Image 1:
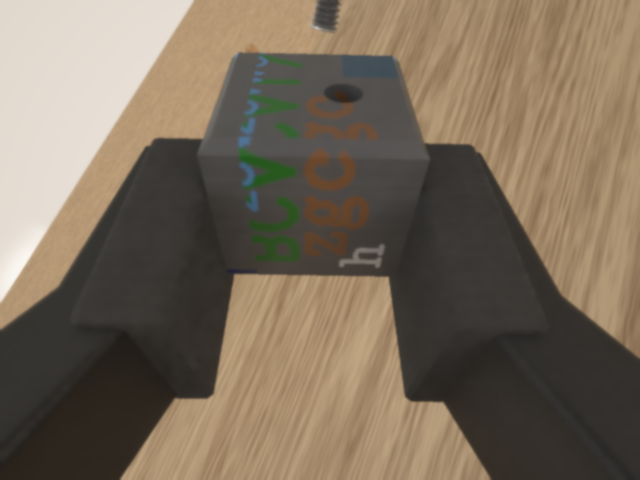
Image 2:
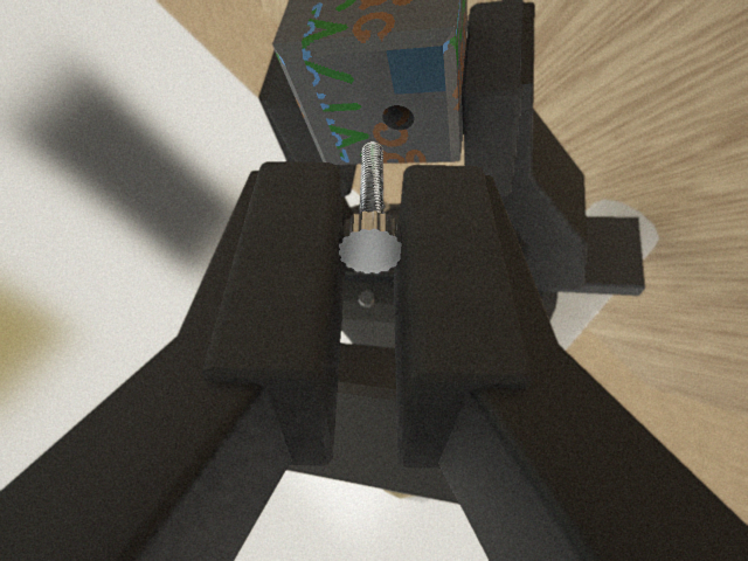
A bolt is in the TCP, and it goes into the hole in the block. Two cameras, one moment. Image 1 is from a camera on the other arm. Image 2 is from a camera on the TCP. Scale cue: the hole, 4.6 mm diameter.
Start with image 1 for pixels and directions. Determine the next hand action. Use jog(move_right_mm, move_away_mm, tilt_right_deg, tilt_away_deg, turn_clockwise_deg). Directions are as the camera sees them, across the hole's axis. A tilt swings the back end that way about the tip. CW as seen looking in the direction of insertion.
jog(2.6, -0.5, -10, -13, 0)
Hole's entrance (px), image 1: (343, 93)
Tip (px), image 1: (323, 29)
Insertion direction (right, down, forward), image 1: [-0.02, 0.66, 0.75]
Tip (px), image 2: (372, 150)
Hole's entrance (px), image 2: (398, 118)
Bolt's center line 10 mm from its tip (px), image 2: (371, 198)
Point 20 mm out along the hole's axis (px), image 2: (376, 236)
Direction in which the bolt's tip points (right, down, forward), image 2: [0.02, -0.78, 0.63]
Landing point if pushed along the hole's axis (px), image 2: (379, 115)
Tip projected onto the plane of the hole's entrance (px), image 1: (321, 90)
